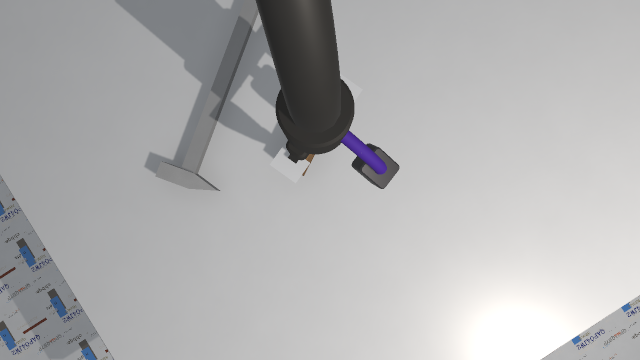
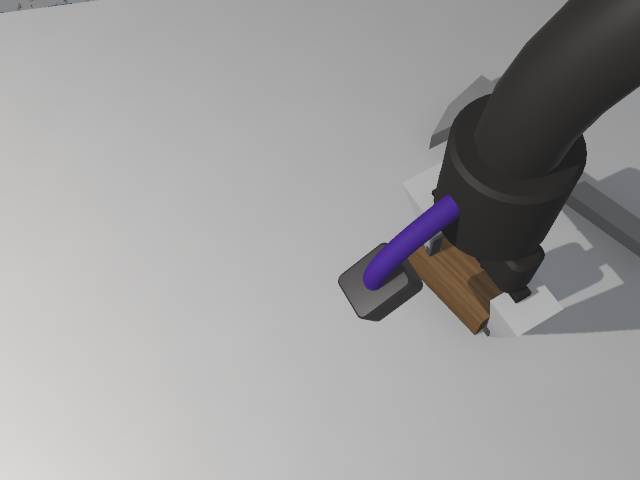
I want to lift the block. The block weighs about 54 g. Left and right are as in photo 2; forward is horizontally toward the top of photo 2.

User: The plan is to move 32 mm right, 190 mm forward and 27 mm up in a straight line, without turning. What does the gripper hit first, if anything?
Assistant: Nothing
